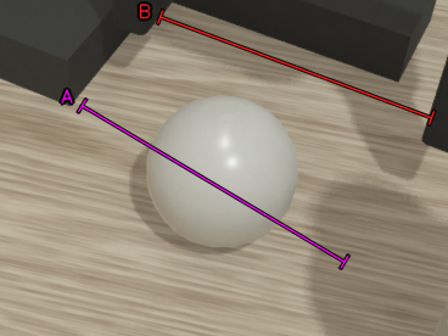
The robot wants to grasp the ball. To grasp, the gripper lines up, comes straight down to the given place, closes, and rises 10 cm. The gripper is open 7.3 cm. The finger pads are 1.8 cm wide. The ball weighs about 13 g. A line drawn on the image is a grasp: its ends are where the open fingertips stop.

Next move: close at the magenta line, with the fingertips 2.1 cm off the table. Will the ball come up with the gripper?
Yes.
